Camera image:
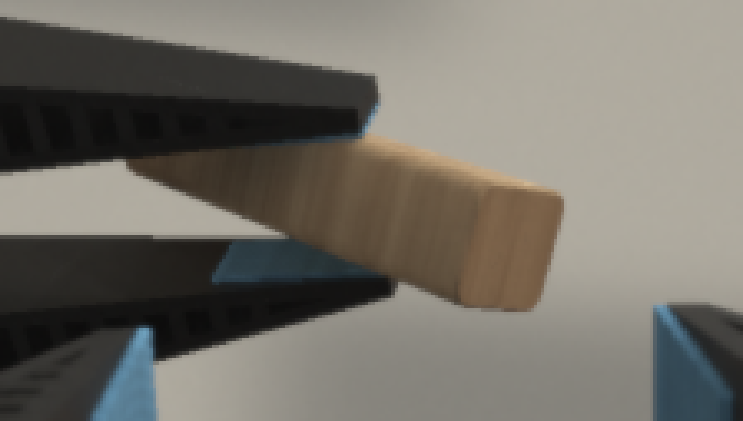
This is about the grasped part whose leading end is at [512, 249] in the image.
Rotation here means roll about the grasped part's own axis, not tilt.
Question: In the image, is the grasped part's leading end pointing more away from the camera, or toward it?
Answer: Toward
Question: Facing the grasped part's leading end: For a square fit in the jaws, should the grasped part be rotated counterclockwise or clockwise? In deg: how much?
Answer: Counterclockwise, 30°
